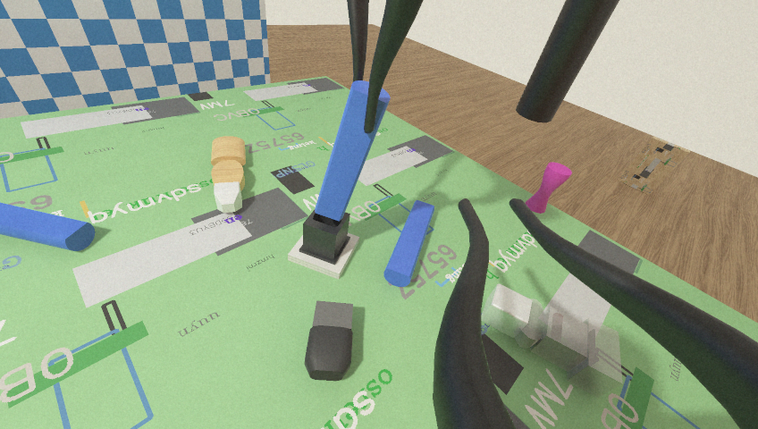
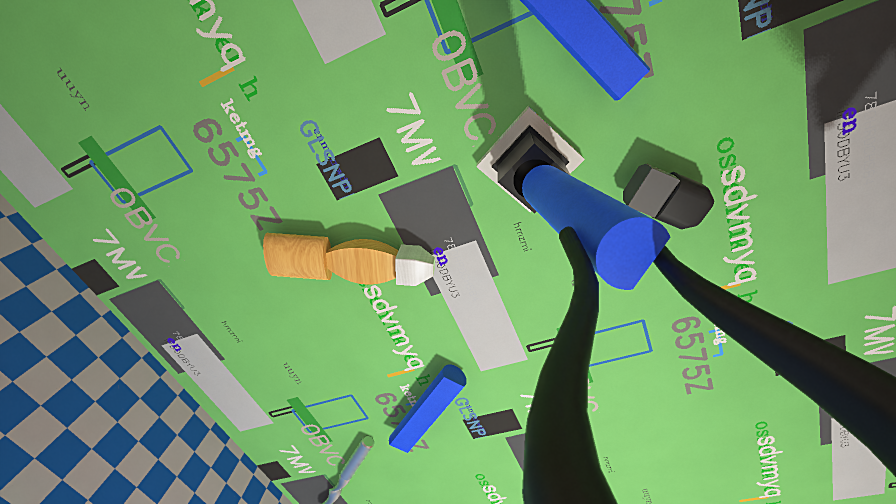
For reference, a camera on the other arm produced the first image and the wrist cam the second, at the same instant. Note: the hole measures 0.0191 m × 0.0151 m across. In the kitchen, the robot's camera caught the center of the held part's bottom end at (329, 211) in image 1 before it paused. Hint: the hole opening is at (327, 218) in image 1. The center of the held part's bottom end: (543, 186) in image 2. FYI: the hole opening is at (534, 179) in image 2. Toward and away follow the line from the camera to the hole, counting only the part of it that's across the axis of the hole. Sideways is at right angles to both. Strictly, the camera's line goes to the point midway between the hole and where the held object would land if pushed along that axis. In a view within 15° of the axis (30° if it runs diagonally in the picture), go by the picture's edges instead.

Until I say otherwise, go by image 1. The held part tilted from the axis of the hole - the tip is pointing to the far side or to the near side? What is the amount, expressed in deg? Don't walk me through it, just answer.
Far side, 5°

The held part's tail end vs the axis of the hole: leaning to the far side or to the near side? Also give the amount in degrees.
Near side, 5°

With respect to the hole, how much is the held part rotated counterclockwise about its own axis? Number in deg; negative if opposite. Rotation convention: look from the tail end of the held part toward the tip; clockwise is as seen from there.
12

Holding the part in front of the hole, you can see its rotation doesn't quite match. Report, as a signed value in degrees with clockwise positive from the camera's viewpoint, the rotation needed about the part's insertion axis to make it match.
+12 degrees

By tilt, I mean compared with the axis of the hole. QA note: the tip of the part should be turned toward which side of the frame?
Right

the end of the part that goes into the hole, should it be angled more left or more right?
right
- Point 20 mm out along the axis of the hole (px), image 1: (329, 195)
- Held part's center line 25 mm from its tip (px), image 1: (339, 183)
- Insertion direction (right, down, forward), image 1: [-0.16, 0.74, 0.65]
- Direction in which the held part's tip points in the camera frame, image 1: [-0.34, 0.65, 0.68]
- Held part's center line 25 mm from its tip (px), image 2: (560, 199)
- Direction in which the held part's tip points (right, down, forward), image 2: [-0.06, -0.34, 0.94]
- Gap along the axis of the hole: 9.0 mm
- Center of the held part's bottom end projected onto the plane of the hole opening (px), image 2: (541, 180)
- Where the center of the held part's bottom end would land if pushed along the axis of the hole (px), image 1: (328, 221)

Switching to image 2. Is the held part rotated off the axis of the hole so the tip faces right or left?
Left

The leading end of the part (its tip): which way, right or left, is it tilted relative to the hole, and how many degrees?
Left, 10°
